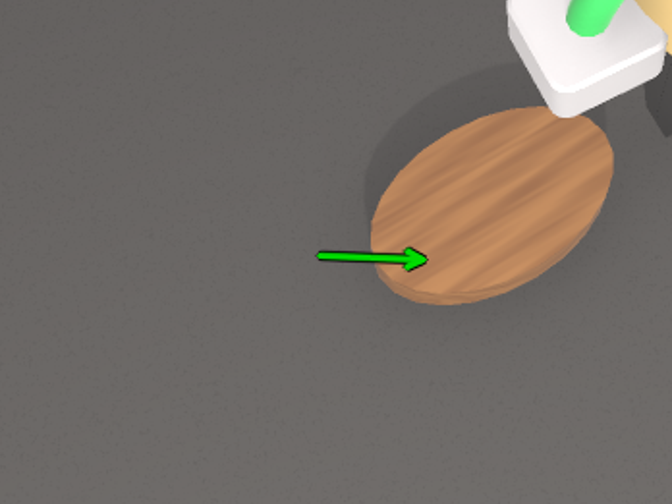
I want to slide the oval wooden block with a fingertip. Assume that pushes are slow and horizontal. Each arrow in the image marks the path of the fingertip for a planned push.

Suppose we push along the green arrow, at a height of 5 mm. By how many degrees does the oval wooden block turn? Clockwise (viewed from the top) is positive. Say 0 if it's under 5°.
-15
